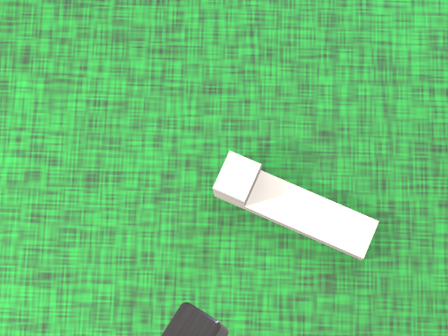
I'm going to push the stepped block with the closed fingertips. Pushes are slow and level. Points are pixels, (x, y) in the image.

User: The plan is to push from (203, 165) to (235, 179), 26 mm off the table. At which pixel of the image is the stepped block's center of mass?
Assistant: (280, 200)

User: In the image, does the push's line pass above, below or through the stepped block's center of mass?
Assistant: Through it

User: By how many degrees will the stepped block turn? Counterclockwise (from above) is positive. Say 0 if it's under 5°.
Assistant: 0
